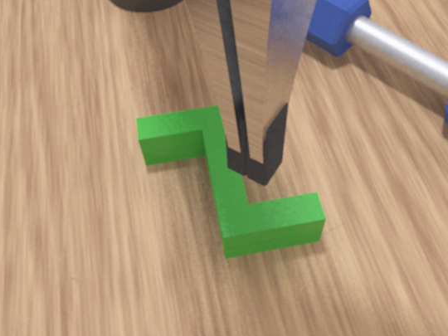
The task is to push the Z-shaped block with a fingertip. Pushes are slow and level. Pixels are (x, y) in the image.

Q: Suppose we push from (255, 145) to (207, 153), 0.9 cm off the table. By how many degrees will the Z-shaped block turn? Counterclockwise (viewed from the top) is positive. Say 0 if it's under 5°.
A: 23
